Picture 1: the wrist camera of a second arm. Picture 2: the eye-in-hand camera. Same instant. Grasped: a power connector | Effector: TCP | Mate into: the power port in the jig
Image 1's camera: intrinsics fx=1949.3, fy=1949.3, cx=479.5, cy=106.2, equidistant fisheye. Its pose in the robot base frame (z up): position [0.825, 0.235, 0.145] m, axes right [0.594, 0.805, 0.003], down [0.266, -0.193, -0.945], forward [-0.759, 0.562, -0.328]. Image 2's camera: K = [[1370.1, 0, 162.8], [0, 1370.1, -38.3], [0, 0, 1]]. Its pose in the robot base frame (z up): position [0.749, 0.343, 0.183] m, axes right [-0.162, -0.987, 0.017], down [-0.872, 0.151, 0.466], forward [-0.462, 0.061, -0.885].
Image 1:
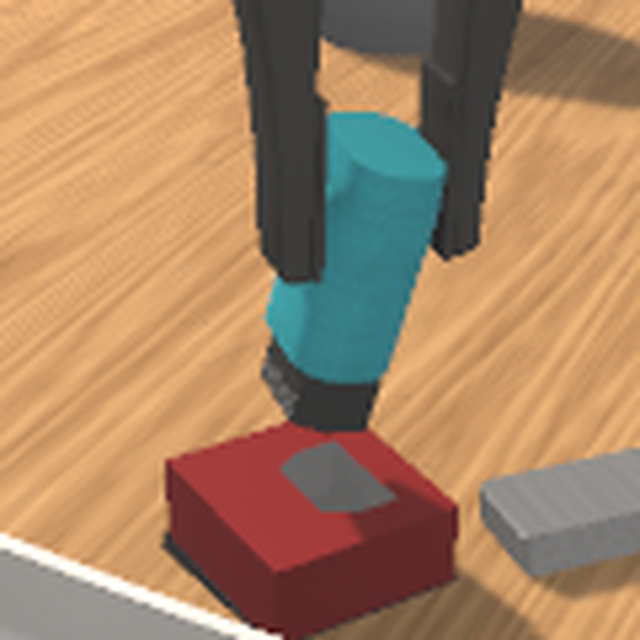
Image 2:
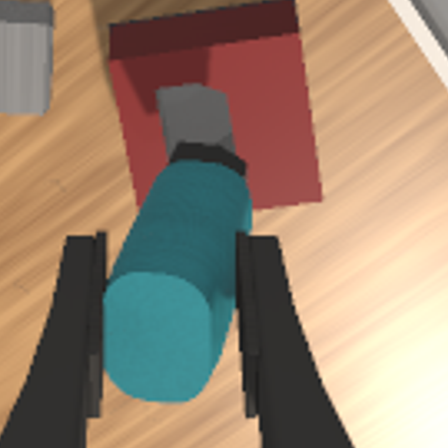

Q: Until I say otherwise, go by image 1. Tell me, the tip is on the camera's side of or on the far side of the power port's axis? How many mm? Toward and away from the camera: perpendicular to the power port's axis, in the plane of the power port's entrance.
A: Far side, 3.1 mm
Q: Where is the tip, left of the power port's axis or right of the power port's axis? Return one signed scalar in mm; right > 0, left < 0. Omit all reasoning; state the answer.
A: -3.5
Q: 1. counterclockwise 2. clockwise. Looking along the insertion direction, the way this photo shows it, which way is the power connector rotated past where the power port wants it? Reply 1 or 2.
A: 2
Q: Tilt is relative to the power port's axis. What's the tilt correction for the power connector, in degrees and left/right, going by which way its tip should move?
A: 13° right
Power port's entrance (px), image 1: [332, 479]
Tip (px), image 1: [308, 399]
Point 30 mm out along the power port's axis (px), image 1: [339, 284]
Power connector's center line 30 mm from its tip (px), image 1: [367, 204]
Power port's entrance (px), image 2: [197, 131]
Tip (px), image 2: [212, 193]
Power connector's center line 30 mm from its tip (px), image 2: [170, 301]
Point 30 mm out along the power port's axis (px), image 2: [202, 244]
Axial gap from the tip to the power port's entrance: 10.7 mm
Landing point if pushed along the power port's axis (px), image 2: [210, 156]
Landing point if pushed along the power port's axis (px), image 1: [307, 465]
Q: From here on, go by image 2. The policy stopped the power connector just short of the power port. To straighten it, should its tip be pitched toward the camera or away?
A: Its tip should be pitched toward the camera.
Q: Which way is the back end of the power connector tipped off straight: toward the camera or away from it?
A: The back end is tipped toward the camera.
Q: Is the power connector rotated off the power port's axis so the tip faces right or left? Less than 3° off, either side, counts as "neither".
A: Right
